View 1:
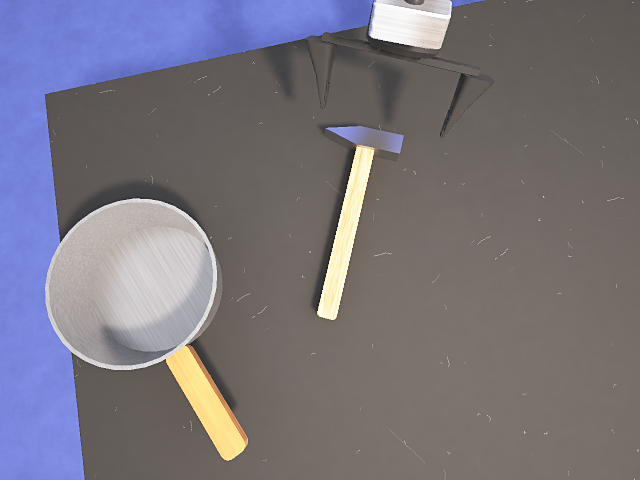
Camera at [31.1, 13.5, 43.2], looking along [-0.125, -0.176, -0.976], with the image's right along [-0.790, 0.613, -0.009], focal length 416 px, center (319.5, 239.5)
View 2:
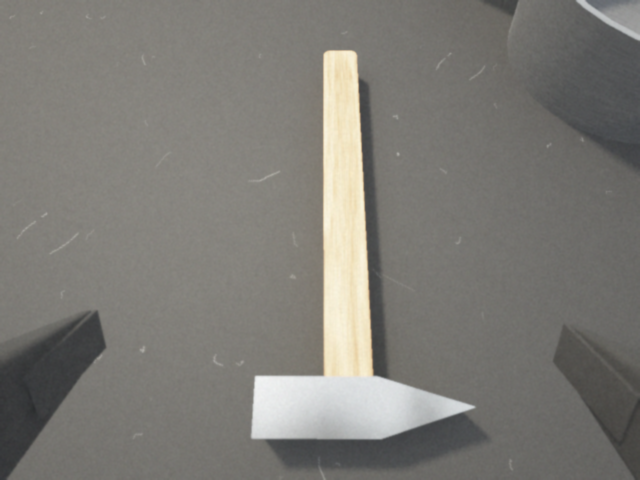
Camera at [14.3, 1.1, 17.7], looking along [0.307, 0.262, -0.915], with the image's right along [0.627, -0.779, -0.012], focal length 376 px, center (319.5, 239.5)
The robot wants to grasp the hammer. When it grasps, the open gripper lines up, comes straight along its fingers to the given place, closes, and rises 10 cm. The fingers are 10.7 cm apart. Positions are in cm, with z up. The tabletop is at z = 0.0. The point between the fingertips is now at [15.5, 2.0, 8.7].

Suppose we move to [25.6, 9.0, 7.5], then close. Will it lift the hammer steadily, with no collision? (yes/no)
no

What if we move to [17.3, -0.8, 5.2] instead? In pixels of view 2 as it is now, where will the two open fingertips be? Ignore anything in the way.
[262, 360] and [603, 371]
